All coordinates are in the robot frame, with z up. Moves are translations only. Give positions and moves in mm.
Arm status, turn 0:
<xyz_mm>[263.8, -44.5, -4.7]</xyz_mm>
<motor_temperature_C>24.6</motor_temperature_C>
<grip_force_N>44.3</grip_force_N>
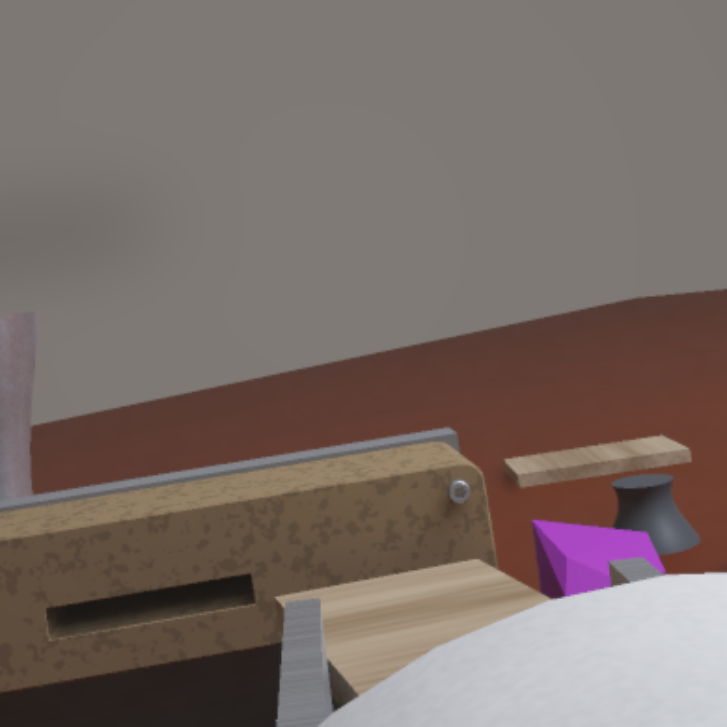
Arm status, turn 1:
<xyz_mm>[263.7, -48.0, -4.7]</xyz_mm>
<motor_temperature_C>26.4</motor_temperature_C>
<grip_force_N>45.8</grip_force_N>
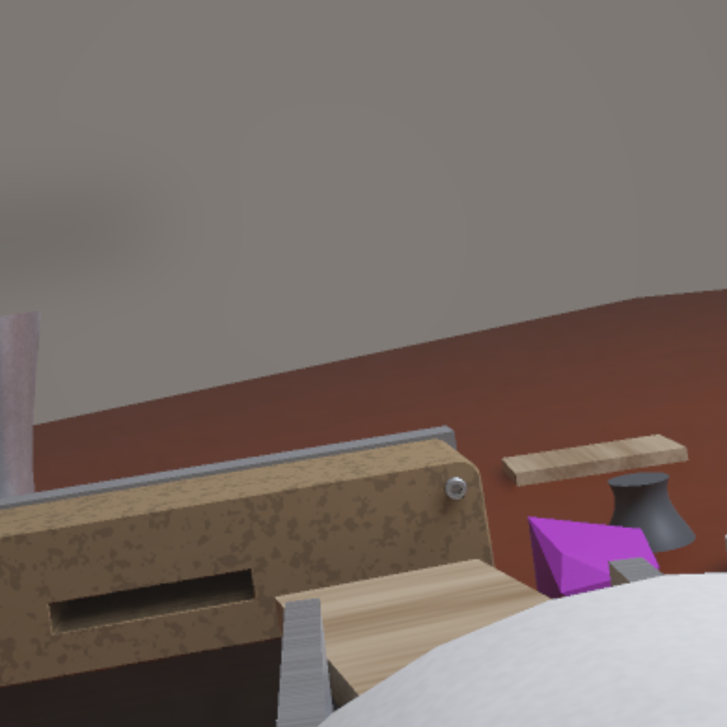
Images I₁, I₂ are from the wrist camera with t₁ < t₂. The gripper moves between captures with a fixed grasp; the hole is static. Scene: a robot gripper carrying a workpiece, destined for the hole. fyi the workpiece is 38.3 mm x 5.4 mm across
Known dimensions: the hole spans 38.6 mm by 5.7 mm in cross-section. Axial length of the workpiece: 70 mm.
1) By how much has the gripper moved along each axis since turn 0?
[-0.1, -3.5, 0.0]
